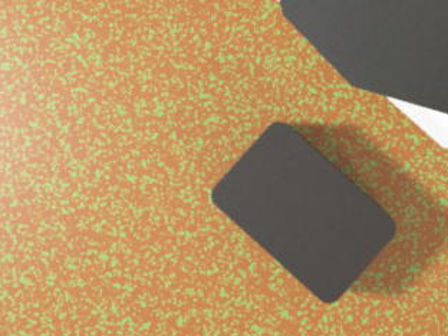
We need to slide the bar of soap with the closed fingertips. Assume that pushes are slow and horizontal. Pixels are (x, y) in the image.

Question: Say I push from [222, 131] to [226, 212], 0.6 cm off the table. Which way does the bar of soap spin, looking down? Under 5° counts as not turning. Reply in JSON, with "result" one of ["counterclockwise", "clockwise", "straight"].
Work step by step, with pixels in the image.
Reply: In the image, it goes mostly down.
The center of mass is at [304, 208].
The push's line passes left of the center of mass.
Pushing down, left of the center of mass, turns it counterclockwise.
Answer: {"result": "counterclockwise"}
